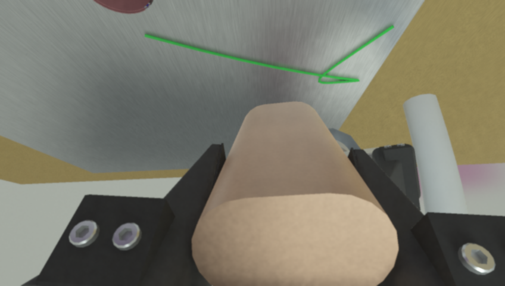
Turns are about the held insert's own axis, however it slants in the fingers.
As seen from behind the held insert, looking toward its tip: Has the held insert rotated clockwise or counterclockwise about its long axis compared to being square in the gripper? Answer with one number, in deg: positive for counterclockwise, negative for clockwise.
+7.0
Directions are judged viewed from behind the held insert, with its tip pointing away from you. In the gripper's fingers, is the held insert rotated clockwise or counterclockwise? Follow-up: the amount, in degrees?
Counterclockwise, 7.0°
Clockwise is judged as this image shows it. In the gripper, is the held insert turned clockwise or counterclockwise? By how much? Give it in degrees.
Counterclockwise, 7.0°
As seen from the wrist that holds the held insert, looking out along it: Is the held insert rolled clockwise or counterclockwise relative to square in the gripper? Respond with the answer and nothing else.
Counterclockwise
